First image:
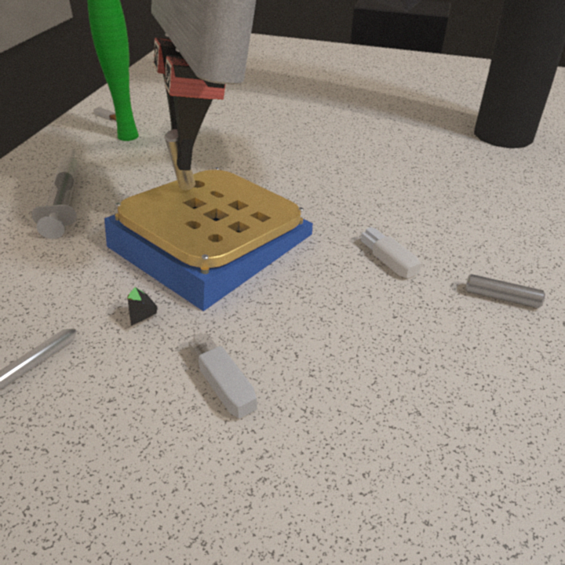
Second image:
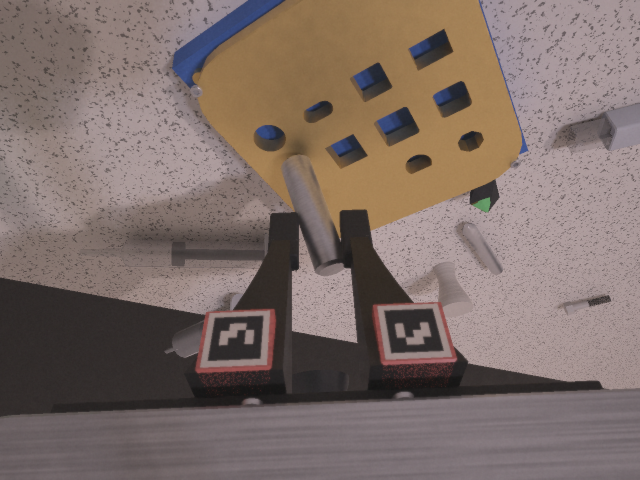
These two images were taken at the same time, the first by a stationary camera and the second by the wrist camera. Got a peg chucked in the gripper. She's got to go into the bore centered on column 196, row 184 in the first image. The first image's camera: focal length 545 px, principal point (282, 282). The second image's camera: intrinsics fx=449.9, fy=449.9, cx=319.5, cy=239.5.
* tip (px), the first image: (187, 185)
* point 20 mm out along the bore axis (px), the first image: (196, 158)
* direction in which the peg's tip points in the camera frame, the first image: [0.05, 0.56, 0.82]
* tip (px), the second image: (294, 162)
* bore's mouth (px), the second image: (269, 138)
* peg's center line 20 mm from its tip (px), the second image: (310, 206)
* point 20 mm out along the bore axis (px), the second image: (267, 174)
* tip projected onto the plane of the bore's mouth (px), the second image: (294, 156)
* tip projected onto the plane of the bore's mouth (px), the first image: (187, 190)
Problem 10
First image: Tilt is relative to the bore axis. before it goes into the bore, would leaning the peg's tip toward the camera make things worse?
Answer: no
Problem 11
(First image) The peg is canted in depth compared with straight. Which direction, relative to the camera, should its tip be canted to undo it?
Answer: Toward the camera
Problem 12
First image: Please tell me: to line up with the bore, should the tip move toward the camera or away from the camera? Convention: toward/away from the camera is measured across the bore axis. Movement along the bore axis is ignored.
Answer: away
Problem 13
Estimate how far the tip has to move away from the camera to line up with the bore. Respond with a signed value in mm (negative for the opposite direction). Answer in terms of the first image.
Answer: 10.4
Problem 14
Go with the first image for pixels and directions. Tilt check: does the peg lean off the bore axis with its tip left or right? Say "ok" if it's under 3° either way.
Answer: right
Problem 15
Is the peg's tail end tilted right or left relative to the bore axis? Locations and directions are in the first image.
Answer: left
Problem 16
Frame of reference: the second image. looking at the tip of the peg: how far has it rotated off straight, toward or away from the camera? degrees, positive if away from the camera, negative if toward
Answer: -13°
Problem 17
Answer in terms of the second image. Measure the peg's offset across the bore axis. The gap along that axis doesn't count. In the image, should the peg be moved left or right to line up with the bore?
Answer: Left
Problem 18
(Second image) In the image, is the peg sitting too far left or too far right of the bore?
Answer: Right
